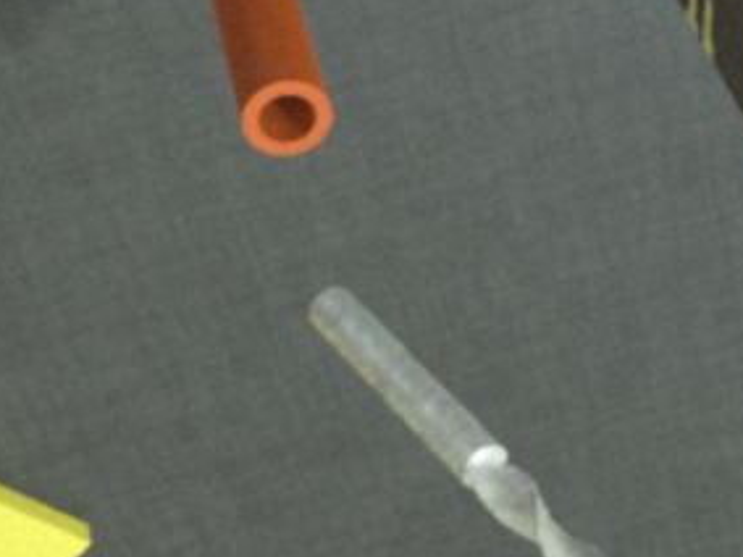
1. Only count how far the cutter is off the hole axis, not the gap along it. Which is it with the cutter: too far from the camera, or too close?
Too close to the camera, 3 mm.
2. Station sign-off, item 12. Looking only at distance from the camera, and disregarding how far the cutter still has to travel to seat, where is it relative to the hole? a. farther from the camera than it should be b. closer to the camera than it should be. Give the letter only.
b
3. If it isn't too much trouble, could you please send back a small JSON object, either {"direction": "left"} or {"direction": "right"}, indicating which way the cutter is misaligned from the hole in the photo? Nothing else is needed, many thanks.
{"direction": "left"}
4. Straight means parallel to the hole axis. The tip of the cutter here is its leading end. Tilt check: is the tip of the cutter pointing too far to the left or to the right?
left
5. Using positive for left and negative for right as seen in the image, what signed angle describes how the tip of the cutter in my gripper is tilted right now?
20°
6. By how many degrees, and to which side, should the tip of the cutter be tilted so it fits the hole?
20° to the right
